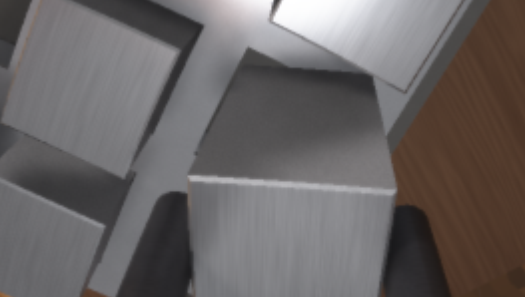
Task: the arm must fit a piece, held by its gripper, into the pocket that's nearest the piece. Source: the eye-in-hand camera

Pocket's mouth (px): [275, 128]
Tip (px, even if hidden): [303, 127]
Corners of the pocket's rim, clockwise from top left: [247, 46], [360, 104], [301, 204], [193, 154]
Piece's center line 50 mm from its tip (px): [295, 196]
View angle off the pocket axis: 19°
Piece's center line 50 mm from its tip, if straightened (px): [307, 189]
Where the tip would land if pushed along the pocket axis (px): [303, 124]

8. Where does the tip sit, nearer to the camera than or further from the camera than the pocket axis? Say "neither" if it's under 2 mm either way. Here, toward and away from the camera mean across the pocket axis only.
neither

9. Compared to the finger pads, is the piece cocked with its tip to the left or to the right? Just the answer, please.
Right

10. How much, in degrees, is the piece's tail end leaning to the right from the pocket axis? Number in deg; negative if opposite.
-4

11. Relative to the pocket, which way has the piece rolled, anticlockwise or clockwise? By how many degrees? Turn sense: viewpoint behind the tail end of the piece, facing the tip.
Anticlockwise, 25°

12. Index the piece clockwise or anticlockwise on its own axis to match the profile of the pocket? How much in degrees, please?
Clockwise, 25°

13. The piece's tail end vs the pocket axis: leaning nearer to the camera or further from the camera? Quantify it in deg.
Further, 2°

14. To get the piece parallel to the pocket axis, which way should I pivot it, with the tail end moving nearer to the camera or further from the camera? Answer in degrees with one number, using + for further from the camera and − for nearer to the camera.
-2
